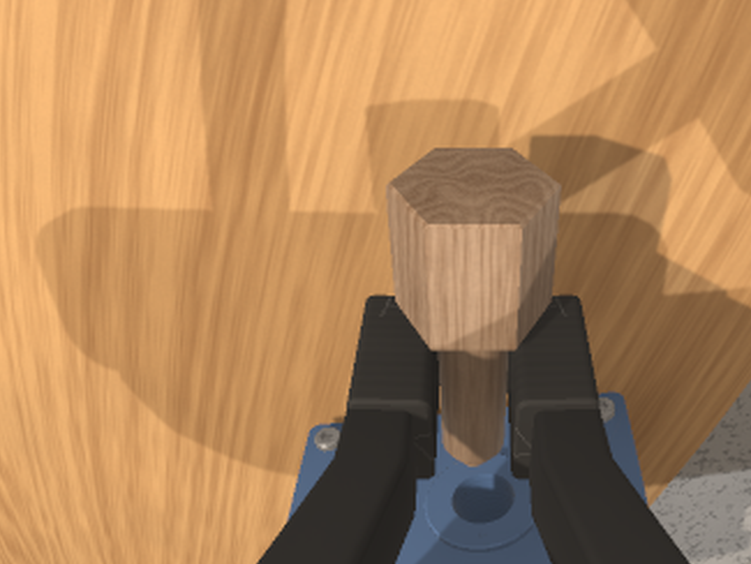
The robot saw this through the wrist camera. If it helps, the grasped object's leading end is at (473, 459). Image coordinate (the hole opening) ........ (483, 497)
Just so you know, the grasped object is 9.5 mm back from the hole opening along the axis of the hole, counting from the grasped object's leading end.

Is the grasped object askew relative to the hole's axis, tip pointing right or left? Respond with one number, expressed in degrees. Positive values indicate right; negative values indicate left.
-9
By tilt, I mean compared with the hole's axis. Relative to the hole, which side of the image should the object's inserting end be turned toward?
Right
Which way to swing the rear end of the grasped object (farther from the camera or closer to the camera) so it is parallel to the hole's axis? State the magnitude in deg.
Farther, 6 degrees
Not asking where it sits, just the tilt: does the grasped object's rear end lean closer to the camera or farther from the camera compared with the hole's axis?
Closer
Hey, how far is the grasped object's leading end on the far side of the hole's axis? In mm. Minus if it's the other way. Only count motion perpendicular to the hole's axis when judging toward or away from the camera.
2.3
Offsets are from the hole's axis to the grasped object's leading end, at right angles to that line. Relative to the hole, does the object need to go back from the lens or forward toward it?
Forward toward the lens, 2.3 mm.
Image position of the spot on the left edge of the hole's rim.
(452, 506)
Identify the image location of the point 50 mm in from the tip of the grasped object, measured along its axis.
(473, 242)
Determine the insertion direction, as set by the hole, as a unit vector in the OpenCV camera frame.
[0.17, 0.89, 0.43]
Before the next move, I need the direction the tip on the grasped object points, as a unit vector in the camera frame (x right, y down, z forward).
[0.00, 0.87, 0.49]
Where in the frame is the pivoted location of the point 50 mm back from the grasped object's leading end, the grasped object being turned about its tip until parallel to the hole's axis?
(411, 233)
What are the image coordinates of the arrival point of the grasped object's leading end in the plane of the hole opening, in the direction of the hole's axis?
(482, 488)
